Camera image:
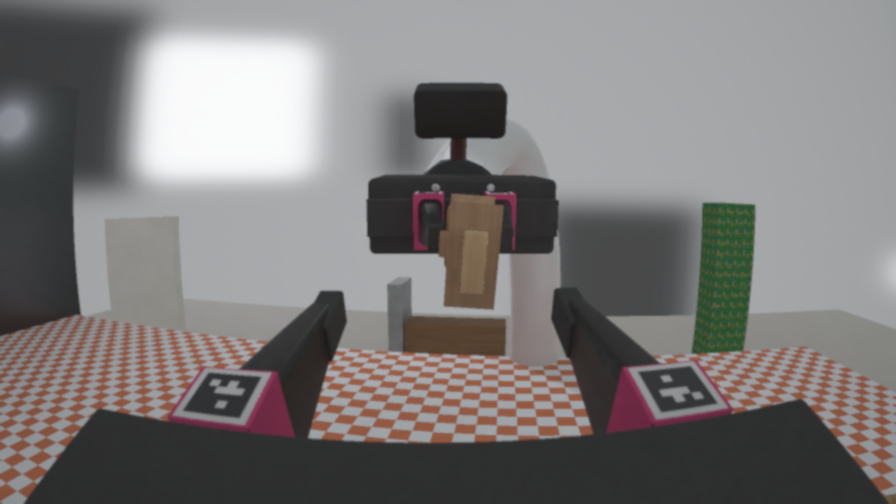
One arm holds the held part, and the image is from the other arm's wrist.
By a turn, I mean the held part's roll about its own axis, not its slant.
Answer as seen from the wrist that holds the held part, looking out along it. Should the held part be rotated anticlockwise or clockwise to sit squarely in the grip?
Clockwise

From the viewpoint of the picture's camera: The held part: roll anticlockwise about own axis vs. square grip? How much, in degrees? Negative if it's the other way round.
-4

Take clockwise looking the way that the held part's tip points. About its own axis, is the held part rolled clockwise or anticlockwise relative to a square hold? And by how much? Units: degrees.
4° anticlockwise
